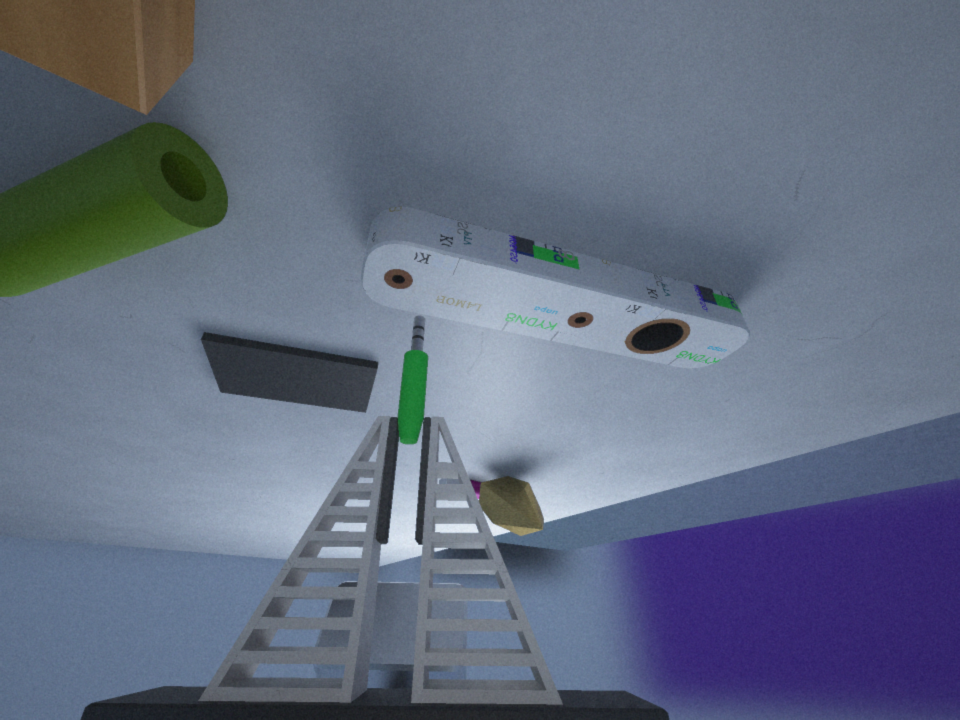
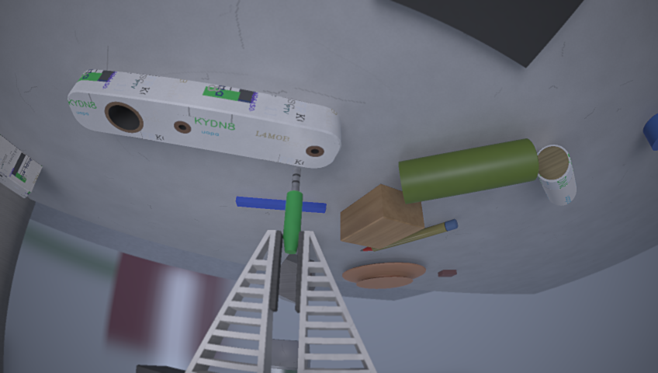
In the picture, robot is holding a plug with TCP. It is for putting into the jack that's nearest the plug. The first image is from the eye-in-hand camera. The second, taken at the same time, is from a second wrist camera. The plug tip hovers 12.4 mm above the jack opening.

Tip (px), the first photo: [419, 317]
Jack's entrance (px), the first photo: [398, 279]
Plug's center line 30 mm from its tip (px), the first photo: [411, 406]
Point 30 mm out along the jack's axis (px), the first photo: [387, 358]
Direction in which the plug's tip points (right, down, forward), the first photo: [0.01, -0.84, 0.54]
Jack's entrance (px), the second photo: [314, 151]
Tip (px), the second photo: [297, 168]
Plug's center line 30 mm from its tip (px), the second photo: [292, 229]
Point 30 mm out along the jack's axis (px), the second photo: [312, 207]
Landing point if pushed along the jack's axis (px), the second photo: [299, 146]
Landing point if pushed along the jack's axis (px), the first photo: [422, 287]
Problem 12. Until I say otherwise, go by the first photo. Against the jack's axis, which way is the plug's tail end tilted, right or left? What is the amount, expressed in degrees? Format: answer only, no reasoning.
0°
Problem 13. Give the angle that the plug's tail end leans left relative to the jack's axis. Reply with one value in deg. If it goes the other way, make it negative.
0
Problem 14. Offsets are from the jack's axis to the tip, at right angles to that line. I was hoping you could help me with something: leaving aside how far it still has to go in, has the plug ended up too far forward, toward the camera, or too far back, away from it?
back
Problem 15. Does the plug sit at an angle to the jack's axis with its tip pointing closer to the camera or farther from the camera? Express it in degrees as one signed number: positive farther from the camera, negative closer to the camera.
-1
